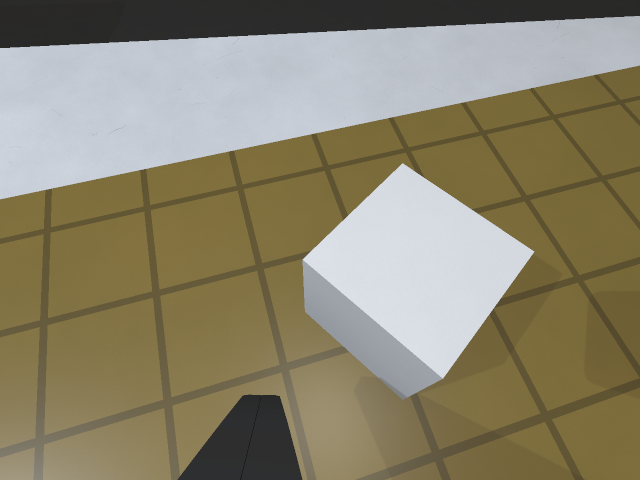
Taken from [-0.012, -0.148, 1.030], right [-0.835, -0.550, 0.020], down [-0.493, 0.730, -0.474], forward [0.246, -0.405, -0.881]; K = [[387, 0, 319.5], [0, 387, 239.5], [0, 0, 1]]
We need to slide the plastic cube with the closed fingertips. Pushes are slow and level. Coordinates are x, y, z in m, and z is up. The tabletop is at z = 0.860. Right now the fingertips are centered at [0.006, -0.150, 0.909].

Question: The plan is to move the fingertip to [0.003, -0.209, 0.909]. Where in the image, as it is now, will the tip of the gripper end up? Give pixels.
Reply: [373, 254]

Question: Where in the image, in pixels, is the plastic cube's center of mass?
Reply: [402, 286]

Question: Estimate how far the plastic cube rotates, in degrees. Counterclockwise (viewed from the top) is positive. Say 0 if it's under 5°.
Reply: -18

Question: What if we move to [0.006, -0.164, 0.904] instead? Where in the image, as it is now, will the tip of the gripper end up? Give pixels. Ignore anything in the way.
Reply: [292, 361]

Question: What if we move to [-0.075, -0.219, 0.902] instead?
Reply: [594, 359]

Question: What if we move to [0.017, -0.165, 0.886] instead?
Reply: [271, 352]

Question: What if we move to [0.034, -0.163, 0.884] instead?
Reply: [232, 331]

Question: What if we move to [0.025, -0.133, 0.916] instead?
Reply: [164, 412]

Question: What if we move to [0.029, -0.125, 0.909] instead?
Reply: [141, 432]

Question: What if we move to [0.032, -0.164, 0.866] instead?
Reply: [245, 343]
